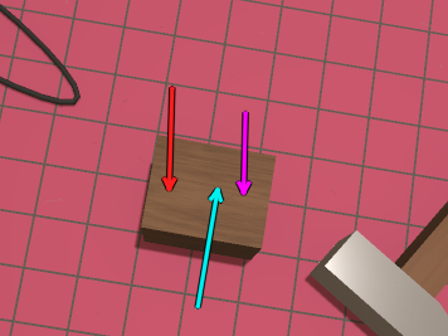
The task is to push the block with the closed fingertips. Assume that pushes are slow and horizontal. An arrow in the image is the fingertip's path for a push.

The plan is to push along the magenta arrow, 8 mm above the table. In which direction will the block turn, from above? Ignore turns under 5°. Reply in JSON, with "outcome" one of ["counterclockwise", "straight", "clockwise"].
{"outcome": "clockwise"}
